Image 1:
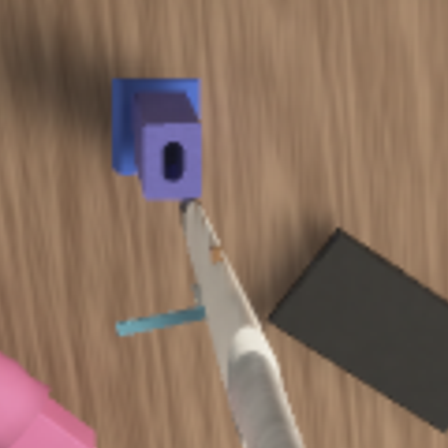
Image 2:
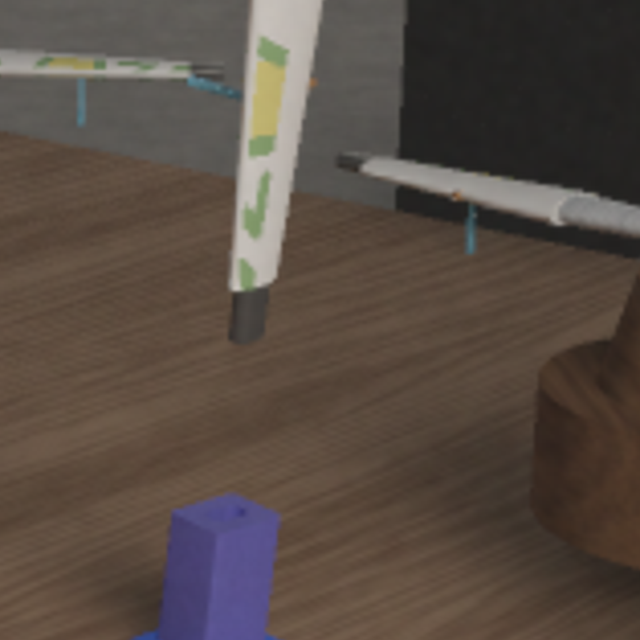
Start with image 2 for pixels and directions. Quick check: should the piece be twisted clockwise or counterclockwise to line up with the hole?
clockwise
